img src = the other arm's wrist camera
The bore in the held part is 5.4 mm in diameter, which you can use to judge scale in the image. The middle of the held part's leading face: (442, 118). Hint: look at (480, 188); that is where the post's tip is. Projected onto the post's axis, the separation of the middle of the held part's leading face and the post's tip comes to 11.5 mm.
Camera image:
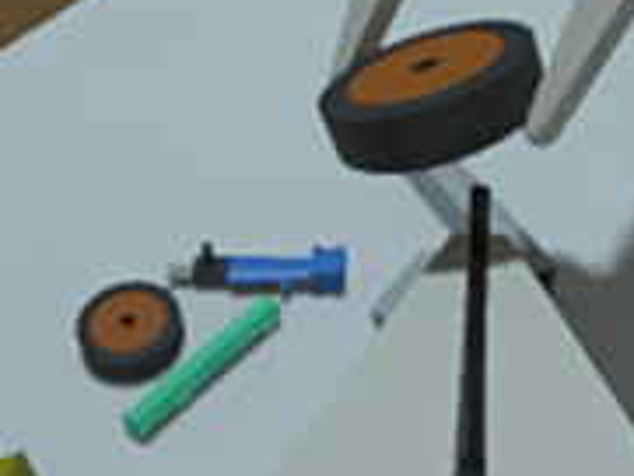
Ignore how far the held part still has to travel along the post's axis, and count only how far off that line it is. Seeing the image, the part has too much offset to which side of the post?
The left
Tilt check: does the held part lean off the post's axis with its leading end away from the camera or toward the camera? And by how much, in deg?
Away, 5 degrees
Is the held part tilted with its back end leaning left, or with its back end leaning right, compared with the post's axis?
Left
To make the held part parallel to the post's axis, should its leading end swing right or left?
Left
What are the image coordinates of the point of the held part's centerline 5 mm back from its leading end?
(433, 92)
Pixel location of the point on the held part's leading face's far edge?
(443, 79)
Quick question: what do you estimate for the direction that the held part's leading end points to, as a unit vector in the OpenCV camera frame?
[0.27, 0.78, 0.56]
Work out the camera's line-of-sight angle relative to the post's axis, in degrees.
66 degrees
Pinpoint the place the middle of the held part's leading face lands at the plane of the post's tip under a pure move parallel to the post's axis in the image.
(442, 182)
